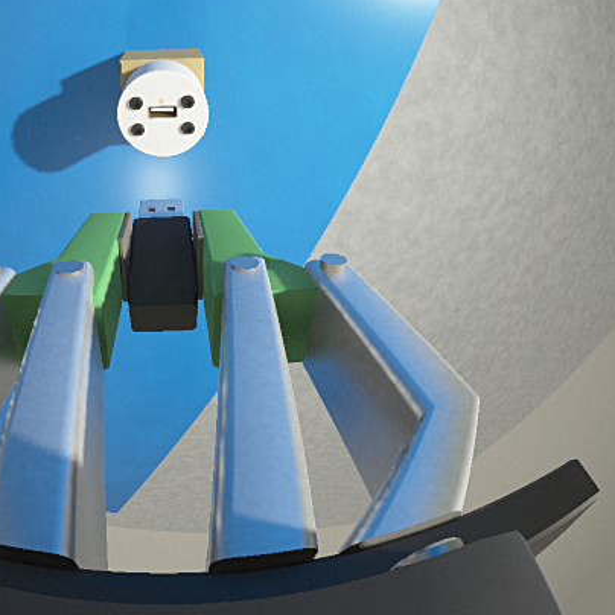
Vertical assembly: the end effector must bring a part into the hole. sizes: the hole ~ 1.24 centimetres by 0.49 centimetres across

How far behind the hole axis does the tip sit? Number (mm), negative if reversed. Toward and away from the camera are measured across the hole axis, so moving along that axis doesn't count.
5
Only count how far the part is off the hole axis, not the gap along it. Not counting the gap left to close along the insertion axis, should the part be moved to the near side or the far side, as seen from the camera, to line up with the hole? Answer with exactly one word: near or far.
near
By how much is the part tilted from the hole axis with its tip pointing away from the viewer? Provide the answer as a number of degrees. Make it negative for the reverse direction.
-1
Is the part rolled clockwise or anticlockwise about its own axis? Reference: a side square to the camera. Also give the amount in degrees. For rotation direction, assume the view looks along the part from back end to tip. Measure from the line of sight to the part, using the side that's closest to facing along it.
Anticlockwise, 1°
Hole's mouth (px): (162, 112)
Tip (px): (161, 205)
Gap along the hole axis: 75 mm
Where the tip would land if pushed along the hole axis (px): (163, 122)
